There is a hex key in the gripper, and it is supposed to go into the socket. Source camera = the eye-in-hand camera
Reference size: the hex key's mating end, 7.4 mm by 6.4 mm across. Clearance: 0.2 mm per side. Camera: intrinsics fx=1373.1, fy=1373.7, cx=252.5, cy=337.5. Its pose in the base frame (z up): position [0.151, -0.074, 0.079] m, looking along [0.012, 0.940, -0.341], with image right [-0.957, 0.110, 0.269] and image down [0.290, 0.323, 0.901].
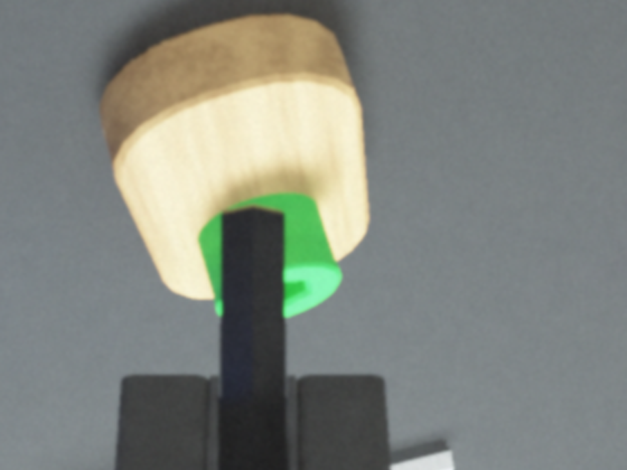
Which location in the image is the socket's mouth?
(279, 296)
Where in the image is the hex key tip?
(252, 215)
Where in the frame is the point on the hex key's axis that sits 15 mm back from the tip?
(252, 358)
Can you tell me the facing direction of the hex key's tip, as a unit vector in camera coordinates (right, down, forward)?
[0.00, -0.96, 0.29]
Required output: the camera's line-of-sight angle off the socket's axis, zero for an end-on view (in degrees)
68.7°
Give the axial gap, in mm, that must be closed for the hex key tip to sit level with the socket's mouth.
2.0 mm
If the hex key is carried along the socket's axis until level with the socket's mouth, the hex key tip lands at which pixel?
(247, 198)
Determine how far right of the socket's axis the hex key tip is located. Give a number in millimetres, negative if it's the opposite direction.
-0.2
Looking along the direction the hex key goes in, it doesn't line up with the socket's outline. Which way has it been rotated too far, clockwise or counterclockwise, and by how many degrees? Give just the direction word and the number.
clockwise 6.0
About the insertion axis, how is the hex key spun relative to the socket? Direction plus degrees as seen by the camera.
CW 6.0°
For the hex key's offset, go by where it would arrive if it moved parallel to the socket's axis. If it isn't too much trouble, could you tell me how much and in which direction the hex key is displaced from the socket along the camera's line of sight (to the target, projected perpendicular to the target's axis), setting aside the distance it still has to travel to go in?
28.8 mm toward the camera
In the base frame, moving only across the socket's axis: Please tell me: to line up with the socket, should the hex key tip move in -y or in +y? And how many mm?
+y, 28.8 mm
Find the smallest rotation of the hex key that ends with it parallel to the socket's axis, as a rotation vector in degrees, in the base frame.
[2, -16, 0]
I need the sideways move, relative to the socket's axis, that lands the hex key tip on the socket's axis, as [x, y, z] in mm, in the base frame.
[-0.7, 28.8, 0.0]
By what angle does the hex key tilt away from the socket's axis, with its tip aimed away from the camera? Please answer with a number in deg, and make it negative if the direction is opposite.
-2.1
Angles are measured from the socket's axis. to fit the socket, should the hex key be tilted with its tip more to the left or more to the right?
left
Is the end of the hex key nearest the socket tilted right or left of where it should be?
right
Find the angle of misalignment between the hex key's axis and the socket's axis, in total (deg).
16.1°
